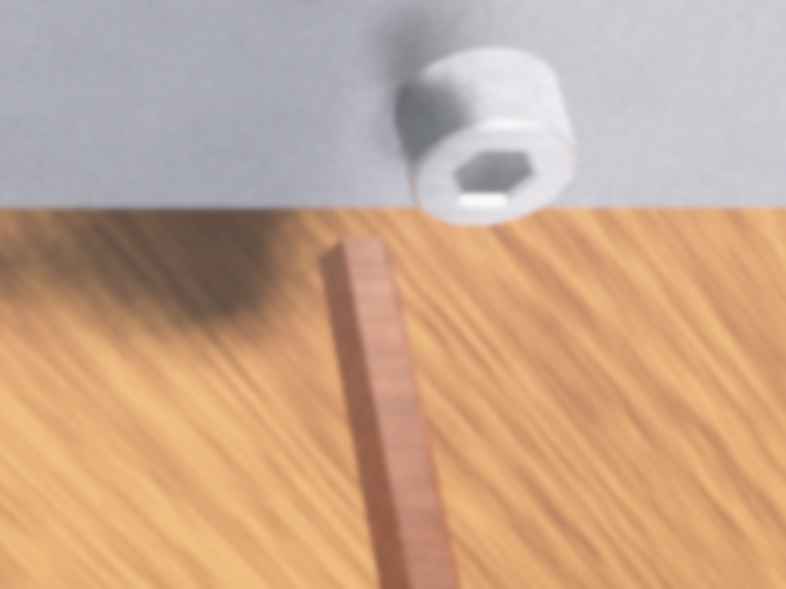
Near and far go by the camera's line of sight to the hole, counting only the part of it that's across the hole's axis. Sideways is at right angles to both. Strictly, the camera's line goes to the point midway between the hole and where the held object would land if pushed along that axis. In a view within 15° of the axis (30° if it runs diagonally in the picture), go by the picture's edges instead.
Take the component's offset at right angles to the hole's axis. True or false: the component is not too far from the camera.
True
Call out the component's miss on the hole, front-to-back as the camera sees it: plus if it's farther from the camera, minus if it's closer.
-5.6 mm
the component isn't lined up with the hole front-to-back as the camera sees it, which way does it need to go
back, away from the camera
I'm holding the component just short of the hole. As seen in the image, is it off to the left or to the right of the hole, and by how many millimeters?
To the left, 11.0 mm
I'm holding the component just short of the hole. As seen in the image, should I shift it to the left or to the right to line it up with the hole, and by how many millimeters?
To the right, 11.0 mm
